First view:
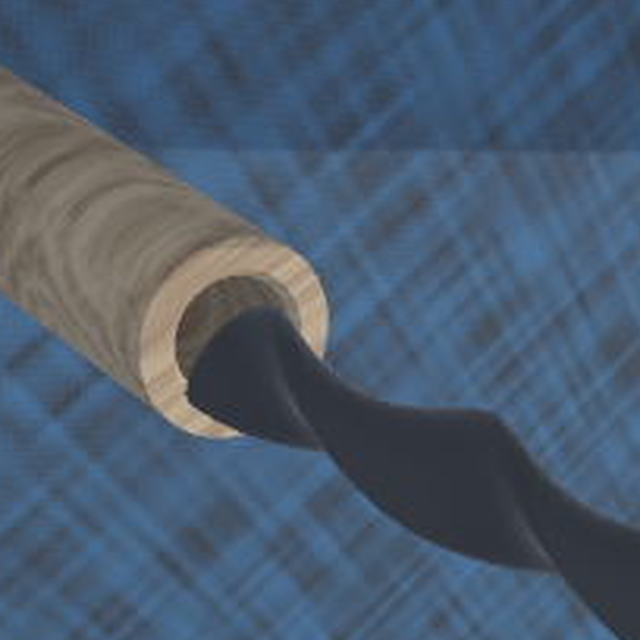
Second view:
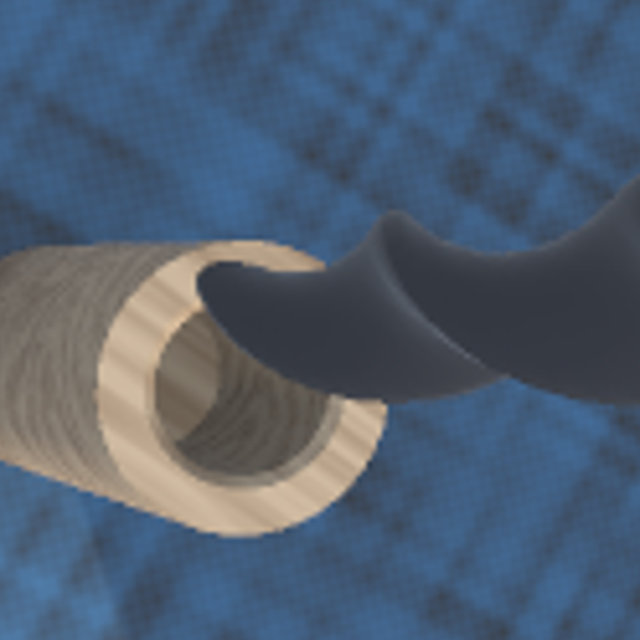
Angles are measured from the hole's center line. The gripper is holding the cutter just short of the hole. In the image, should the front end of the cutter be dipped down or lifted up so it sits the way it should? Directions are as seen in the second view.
up
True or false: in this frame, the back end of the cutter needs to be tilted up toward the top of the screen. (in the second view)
False
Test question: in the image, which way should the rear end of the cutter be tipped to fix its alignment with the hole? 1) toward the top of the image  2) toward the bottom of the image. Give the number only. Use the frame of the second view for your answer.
2
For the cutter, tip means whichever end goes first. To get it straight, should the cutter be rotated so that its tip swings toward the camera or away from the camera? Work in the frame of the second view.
Away from the camera
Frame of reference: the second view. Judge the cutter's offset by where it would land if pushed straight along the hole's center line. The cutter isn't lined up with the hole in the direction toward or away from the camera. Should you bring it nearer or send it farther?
Farther
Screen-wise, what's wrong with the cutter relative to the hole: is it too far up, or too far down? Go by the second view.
It's too far up on the screen.
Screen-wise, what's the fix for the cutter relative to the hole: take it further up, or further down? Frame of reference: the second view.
Take it further down on the screen.
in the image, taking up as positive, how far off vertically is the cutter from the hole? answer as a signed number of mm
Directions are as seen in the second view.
+5.1 mm
